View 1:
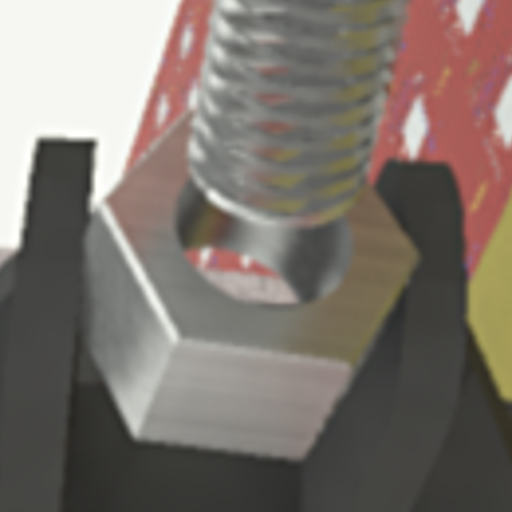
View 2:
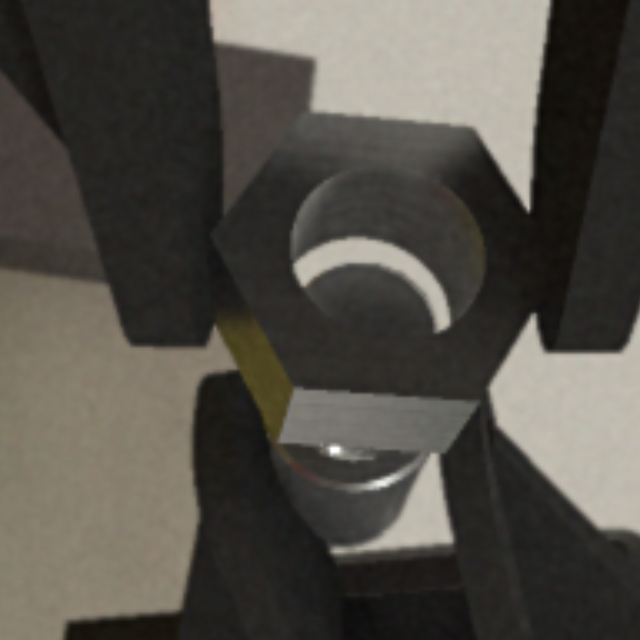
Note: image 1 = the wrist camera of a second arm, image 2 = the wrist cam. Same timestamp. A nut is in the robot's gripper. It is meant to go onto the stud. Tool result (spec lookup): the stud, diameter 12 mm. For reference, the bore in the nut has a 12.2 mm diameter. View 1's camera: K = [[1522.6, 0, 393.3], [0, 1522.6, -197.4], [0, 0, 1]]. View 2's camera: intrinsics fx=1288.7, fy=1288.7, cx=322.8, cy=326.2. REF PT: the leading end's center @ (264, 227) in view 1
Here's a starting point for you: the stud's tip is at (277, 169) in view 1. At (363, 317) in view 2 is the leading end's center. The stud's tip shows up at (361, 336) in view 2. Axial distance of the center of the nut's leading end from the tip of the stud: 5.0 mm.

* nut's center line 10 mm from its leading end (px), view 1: (224, 319)
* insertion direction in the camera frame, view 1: [0.20, -0.89, -0.42]
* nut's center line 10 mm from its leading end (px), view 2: (388, 251)
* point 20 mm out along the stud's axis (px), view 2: (371, 250)
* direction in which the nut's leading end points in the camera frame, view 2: [-0.13, 0.40, 0.91]
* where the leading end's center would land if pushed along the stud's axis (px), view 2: (361, 335)
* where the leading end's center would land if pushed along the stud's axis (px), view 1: (277, 168)

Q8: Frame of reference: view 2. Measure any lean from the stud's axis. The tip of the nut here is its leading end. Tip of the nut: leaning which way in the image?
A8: Left

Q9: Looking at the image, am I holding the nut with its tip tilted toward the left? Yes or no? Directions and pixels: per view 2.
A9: Yes

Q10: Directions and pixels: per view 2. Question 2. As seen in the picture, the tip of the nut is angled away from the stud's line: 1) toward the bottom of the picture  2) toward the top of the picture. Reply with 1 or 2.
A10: 1

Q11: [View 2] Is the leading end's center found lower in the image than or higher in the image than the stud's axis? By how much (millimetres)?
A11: 0.1 mm higher
